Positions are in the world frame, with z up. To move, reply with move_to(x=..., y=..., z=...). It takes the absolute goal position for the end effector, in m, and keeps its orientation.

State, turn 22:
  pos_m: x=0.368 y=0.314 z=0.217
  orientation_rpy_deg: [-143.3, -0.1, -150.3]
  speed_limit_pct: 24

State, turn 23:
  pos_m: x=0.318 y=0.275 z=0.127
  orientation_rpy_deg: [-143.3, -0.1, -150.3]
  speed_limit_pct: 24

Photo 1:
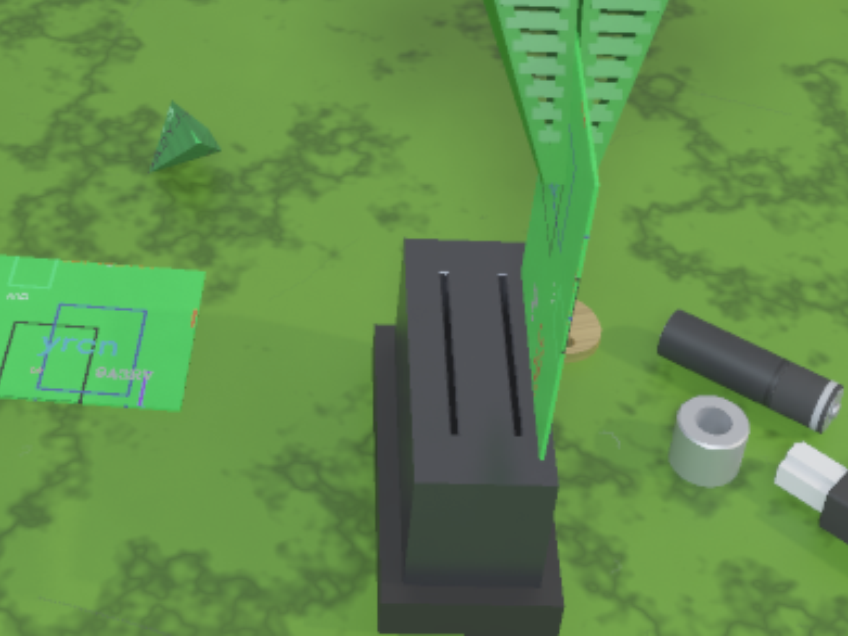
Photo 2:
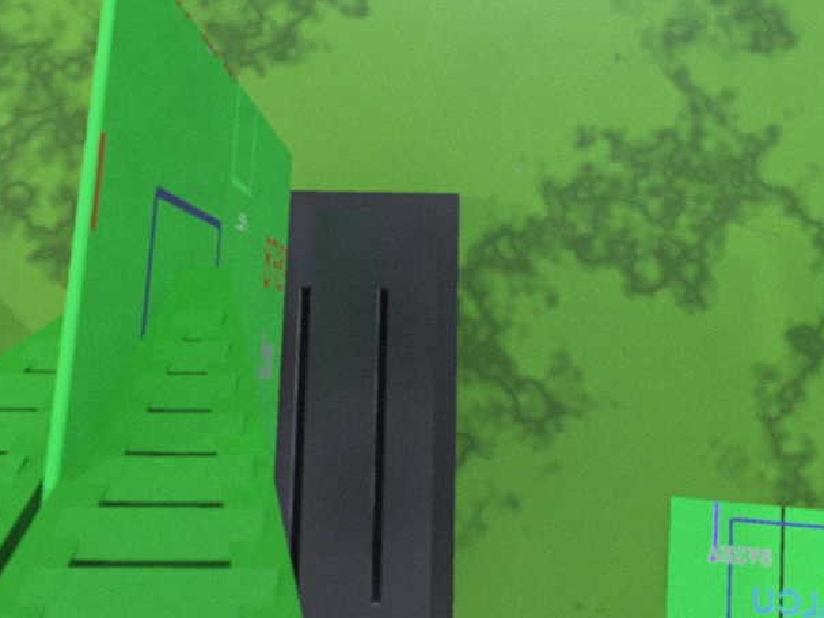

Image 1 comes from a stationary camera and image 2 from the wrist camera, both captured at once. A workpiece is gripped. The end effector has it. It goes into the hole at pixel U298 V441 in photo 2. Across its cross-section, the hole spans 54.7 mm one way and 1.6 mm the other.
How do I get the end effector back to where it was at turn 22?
move_to(x=0.368, y=0.314, z=0.217)
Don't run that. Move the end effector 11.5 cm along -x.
move_to(x=0.203, y=0.275, z=0.127)
